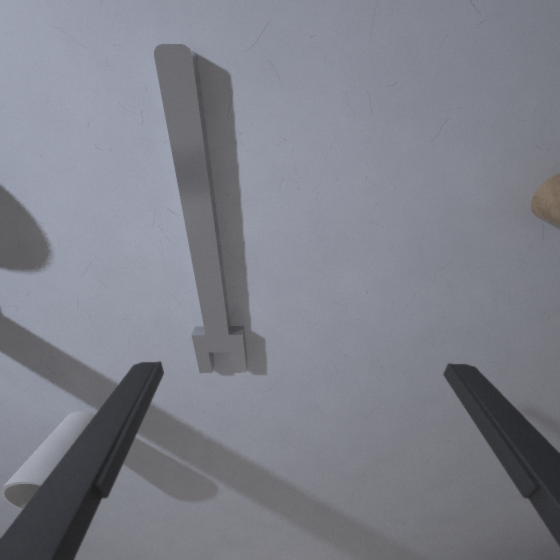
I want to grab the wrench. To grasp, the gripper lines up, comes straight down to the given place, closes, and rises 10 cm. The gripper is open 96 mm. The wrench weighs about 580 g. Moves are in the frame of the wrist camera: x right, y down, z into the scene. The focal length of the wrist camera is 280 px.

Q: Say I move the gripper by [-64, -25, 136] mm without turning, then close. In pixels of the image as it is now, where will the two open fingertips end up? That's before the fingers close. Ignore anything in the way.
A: [154, 285] and [271, 286]

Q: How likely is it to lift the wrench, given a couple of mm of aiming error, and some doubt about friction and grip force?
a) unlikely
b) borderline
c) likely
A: c
